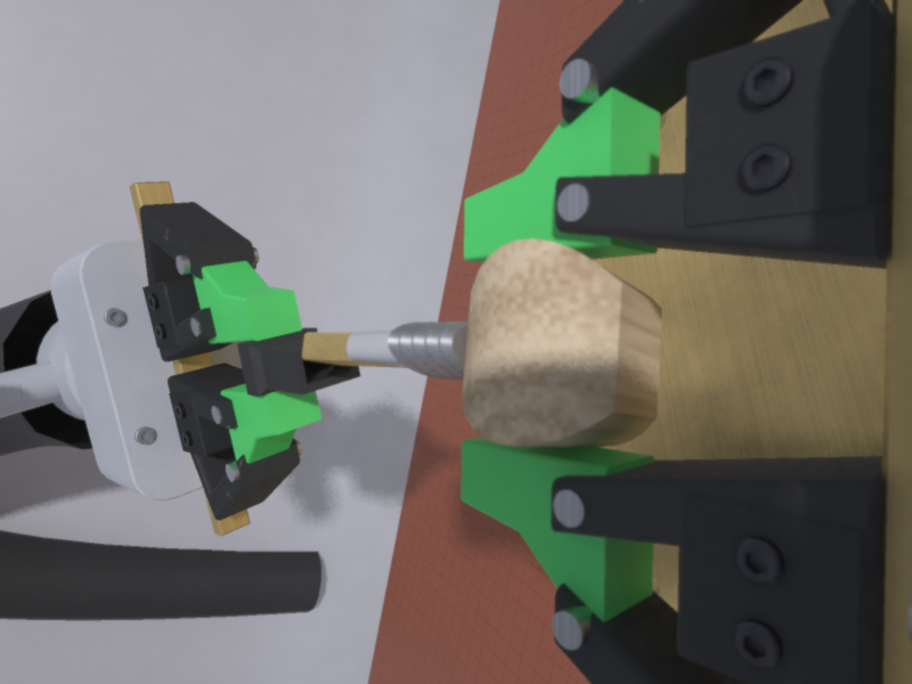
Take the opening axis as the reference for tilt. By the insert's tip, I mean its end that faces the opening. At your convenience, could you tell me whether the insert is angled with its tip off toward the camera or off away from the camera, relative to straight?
Toward
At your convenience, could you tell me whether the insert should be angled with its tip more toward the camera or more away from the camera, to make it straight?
Away
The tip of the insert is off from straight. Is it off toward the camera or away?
toward
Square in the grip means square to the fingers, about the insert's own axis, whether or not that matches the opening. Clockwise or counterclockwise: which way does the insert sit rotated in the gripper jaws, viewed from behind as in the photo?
Clockwise
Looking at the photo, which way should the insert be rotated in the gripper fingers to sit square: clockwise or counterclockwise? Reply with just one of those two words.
counterclockwise
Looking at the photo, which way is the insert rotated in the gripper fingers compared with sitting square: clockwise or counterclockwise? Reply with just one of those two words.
clockwise
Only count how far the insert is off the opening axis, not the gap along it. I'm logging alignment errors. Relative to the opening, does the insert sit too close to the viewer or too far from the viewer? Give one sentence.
It sits too close to the viewer.
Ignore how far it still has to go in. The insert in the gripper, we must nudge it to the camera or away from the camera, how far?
Away from the camera, 5.9 mm.
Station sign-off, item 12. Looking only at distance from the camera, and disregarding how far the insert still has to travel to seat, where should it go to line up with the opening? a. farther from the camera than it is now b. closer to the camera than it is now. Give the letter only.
a
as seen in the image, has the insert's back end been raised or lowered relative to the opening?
it's been raised.
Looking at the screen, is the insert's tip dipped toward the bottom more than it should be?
Yes
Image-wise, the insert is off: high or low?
High
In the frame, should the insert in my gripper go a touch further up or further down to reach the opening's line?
down
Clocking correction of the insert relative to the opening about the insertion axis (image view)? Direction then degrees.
CCW 21 deg
